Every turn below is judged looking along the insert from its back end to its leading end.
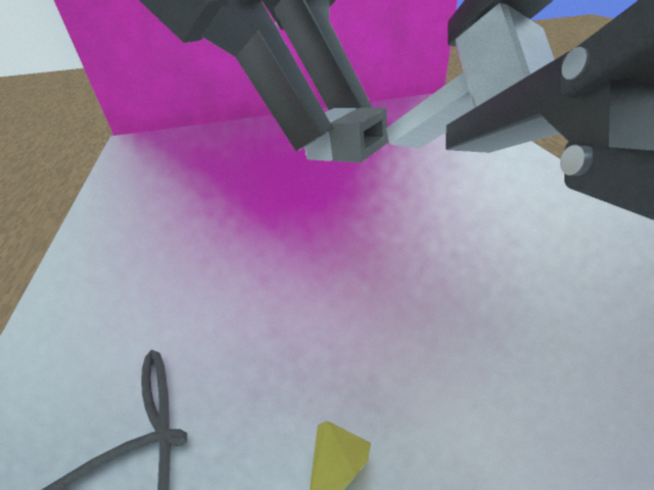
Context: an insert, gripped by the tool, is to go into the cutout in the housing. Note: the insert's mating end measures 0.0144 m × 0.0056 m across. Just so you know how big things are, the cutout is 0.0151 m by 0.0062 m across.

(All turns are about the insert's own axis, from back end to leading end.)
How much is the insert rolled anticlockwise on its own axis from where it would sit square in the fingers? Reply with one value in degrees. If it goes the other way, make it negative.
4
